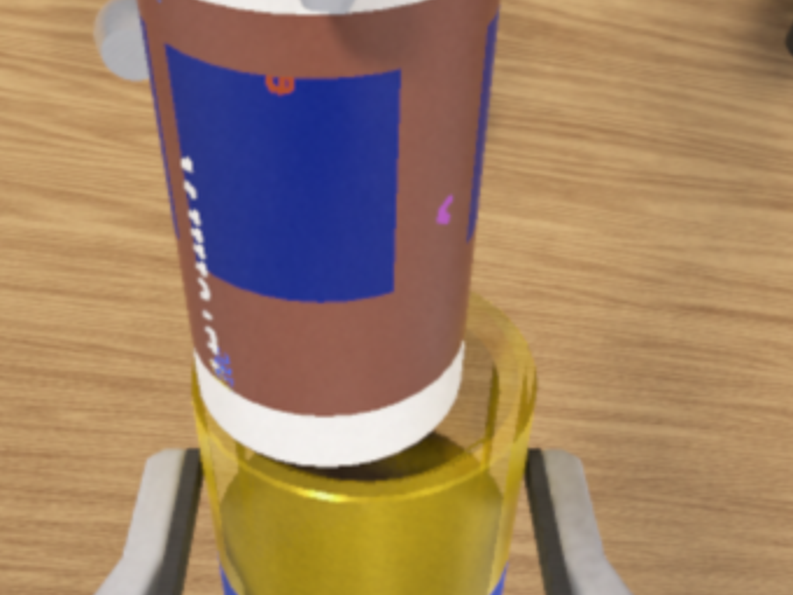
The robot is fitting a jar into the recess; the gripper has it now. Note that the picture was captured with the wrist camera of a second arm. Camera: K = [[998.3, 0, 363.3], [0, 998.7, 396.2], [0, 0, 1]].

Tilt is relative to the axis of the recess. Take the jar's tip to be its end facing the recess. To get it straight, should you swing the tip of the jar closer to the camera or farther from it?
closer
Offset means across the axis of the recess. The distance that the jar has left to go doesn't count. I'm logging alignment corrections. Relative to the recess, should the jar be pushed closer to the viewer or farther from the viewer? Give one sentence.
It should be pushed farther from the viewer.
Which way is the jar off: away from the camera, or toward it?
toward
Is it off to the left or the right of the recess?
left
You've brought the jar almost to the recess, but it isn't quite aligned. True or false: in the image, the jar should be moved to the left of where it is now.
False
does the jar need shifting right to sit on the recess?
yes
